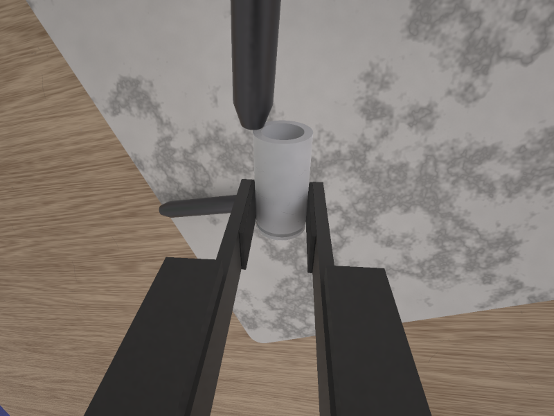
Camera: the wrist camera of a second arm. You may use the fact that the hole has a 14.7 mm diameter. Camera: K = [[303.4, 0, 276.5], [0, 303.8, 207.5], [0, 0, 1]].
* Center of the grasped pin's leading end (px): (252, 123)
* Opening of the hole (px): (282, 131)
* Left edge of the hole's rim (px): (261, 131)
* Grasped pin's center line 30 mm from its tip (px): (255, 25)
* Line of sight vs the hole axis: 68°
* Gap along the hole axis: 1.6 mm
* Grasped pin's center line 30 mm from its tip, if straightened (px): (248, 21)
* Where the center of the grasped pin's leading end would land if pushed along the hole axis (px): (252, 127)
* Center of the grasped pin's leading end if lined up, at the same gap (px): (283, 126)
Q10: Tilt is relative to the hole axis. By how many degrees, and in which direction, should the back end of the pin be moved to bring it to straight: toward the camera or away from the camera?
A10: 9°, away from the camera
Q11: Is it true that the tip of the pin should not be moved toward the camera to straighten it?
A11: No
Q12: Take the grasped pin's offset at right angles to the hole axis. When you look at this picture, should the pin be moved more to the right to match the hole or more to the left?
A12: right
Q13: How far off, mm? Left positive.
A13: 10.3 mm
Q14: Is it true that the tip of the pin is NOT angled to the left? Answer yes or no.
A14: no
